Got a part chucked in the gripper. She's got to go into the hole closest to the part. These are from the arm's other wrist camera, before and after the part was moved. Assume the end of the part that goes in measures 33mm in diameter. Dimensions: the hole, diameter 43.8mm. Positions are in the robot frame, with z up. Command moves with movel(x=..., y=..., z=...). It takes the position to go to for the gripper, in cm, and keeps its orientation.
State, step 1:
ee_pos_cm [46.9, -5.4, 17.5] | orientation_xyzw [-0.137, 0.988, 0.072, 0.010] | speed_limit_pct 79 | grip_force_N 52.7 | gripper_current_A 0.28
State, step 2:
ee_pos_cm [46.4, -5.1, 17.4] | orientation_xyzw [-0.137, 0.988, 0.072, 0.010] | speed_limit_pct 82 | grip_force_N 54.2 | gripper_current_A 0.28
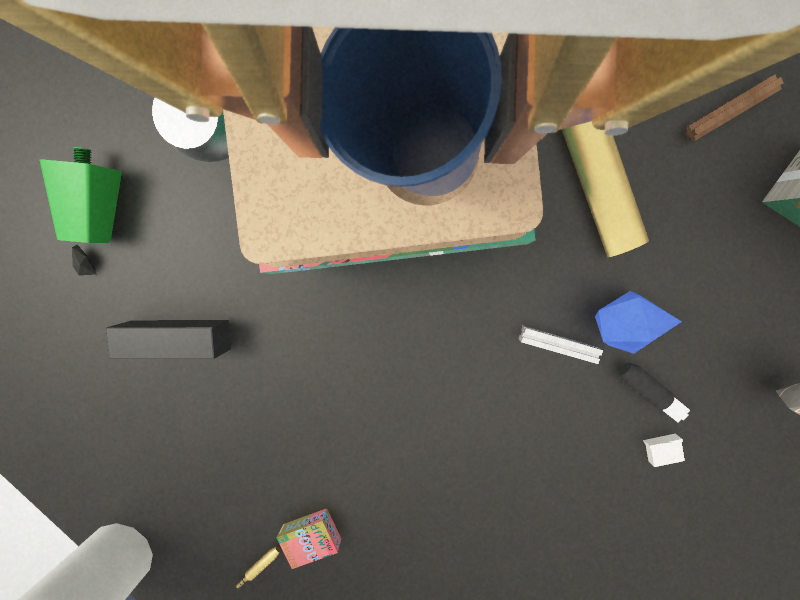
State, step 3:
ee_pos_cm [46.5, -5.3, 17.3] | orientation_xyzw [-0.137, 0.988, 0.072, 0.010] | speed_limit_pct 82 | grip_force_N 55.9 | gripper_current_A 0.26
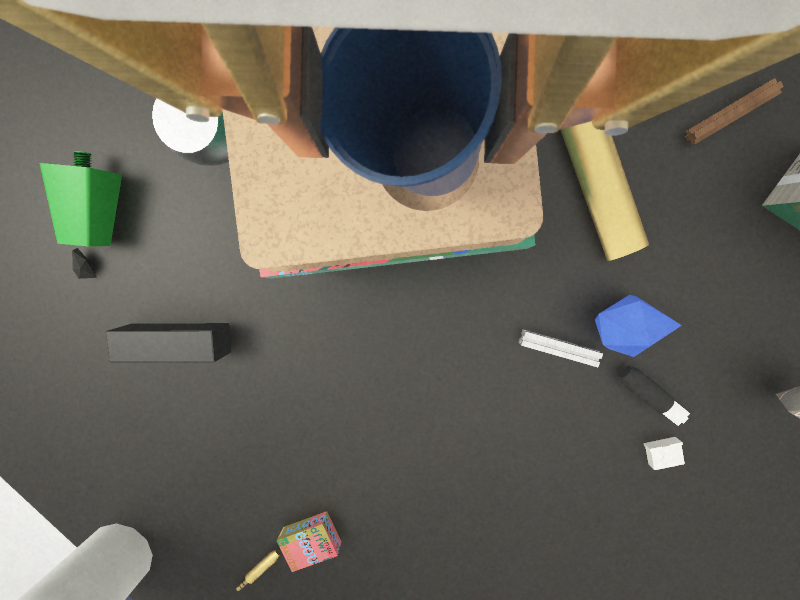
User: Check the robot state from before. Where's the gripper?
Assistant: [46.5, -5.3, 17.3]
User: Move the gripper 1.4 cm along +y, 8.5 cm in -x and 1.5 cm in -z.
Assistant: movel(x=38.0, y=-3.9, z=15.8)
